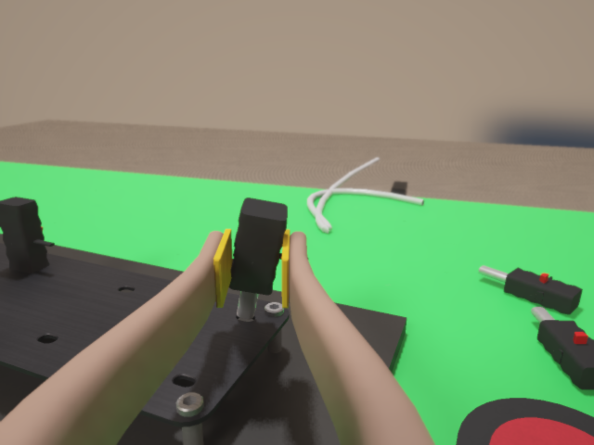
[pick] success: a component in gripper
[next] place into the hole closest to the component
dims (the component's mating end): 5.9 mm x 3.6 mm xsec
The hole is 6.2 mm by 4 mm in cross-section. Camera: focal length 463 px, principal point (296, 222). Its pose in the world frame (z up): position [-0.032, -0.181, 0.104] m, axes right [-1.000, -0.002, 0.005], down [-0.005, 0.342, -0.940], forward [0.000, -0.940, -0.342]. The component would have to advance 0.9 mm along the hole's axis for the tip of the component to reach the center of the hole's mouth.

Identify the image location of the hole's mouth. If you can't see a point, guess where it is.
(245, 317)
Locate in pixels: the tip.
(245, 314)
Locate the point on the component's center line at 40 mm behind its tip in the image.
(263, 217)
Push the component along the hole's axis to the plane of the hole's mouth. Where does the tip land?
(245, 317)
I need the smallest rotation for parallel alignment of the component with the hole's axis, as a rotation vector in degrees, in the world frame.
[15, 11, 0]
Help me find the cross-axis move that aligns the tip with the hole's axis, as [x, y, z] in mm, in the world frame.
[0.0, 0.0, 0.0]
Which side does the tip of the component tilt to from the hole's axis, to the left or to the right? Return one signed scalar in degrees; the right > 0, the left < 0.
-9
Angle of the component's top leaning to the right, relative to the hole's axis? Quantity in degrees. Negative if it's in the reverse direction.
9
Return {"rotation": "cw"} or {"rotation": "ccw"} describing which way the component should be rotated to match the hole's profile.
{"rotation": "cw"}
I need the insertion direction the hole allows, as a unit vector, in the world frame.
[0.00, 0.00, -1.00]
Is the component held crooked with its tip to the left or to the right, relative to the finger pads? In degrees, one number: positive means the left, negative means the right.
11
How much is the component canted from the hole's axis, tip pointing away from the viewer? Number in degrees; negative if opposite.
16
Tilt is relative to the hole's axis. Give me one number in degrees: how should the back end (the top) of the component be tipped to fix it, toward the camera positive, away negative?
-16°
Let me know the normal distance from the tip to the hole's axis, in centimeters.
0.0 cm
